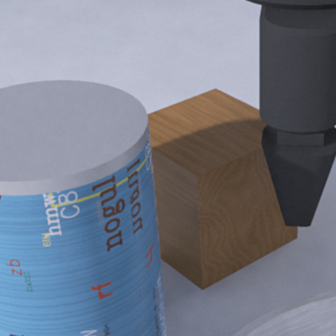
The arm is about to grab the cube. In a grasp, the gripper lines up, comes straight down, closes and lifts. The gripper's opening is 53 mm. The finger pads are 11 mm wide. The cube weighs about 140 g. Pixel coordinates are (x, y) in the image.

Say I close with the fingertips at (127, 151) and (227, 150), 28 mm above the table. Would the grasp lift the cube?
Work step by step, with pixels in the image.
Way in: a finger hits the cube at (226, 94).
Answer: No.
